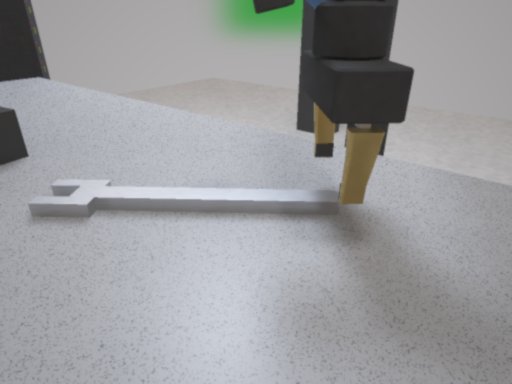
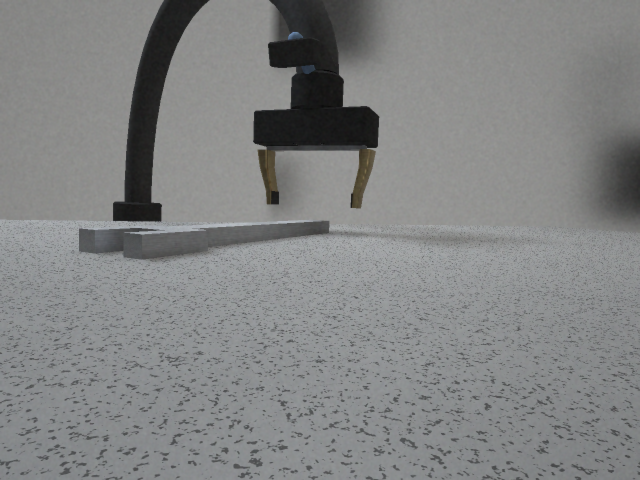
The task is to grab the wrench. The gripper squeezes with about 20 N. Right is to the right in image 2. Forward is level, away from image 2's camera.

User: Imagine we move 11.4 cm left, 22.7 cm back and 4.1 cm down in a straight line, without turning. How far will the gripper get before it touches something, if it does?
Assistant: About 19.5 cm
